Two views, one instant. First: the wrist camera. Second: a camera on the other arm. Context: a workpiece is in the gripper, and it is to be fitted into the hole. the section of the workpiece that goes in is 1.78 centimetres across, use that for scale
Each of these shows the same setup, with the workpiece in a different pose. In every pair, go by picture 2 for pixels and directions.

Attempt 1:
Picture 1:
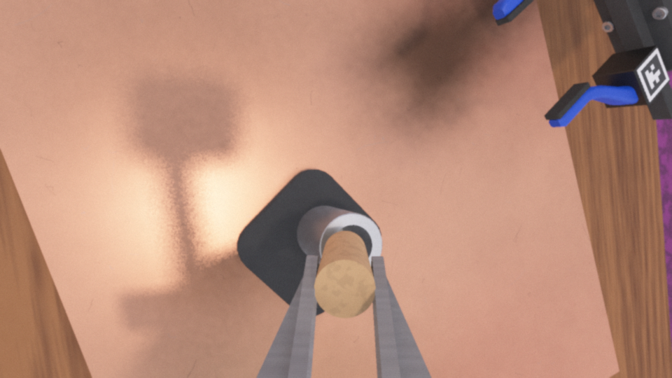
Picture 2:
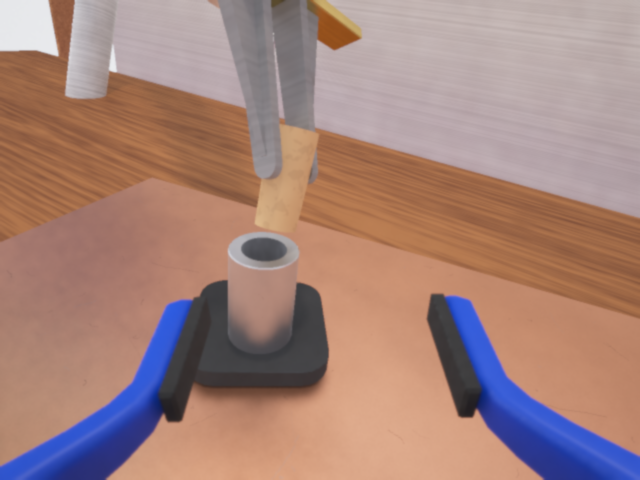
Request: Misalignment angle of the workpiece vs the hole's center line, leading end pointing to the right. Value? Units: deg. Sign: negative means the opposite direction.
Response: -8
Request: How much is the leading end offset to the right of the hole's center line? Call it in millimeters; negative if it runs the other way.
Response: 3.9
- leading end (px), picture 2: (275, 227)
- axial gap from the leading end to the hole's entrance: 7.7 mm

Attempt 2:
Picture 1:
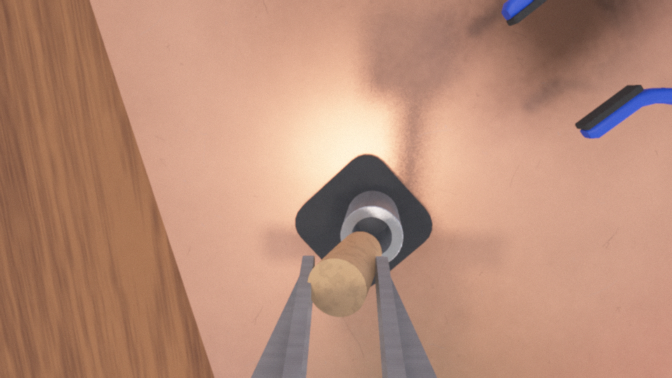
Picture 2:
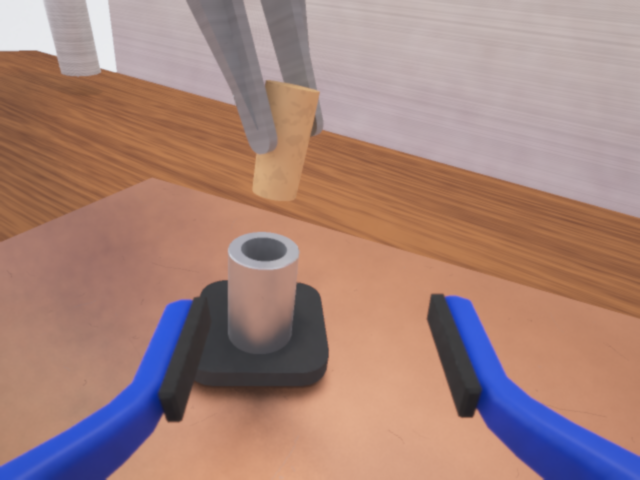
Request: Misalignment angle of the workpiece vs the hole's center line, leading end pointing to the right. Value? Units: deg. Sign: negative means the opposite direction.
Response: -6
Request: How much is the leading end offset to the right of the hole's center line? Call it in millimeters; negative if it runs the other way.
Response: 2.7
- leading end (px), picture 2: (274, 193)
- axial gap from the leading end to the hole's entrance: 23.0 mm

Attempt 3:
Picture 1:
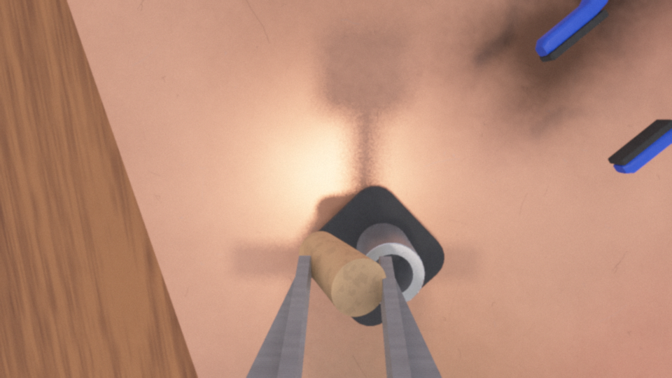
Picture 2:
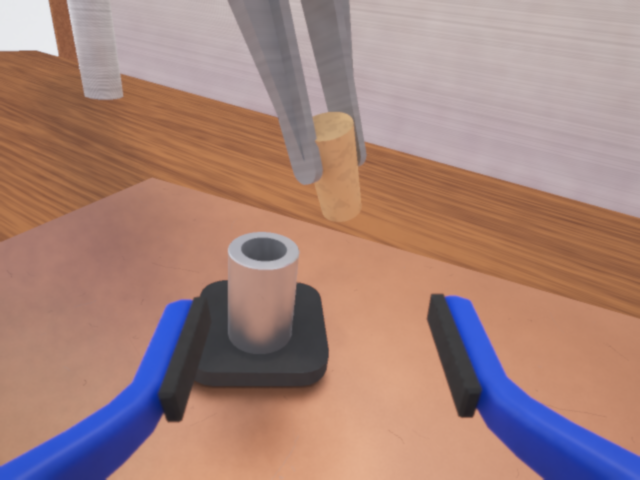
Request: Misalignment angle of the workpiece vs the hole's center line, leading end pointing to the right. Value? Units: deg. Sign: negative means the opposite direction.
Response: 16
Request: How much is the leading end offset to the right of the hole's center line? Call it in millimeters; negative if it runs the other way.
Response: 29.5
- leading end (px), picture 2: (341, 208)
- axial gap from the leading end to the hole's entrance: 14.0 mm

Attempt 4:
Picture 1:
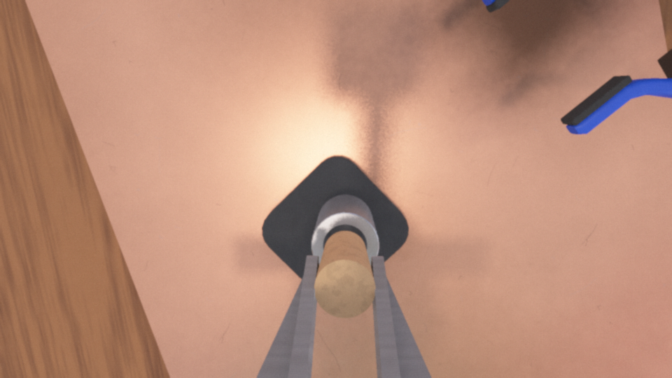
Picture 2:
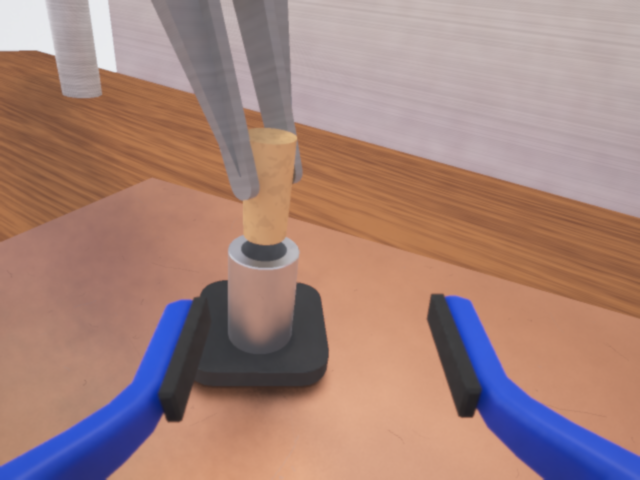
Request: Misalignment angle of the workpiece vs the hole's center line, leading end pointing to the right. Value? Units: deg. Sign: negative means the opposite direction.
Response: 0
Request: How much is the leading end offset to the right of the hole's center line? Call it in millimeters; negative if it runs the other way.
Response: 0.0
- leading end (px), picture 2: (264, 234)
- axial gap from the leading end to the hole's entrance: 6.8 mm
